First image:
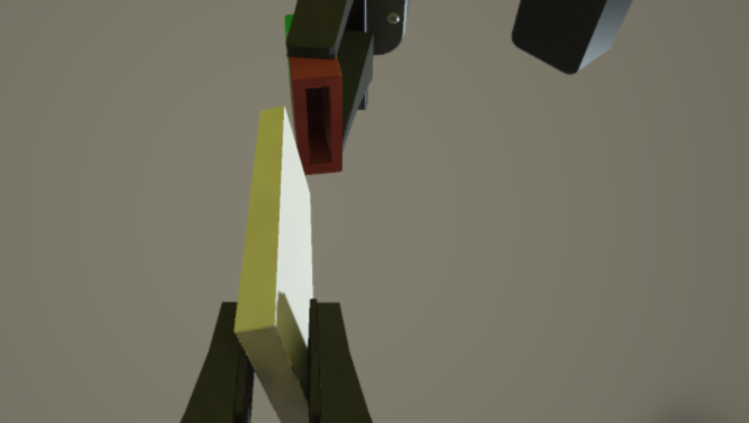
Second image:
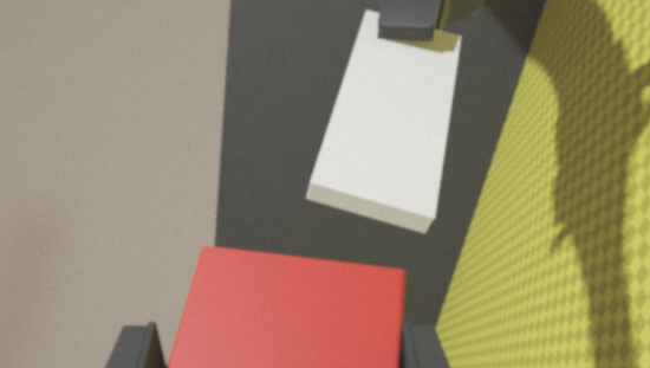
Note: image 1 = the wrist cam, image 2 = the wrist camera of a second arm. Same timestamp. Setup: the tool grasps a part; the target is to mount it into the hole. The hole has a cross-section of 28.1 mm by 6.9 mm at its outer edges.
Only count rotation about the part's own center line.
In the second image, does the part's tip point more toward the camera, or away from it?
Toward
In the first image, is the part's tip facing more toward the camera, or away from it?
Away
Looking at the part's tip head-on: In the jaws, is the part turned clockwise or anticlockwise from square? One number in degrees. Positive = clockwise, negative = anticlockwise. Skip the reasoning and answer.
14
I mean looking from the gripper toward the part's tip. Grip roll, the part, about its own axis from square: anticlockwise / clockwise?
Anticlockwise
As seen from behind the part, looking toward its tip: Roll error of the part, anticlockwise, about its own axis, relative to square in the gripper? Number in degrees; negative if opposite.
14
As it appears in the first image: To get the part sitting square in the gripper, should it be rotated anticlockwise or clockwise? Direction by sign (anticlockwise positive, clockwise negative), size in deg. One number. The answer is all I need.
-14
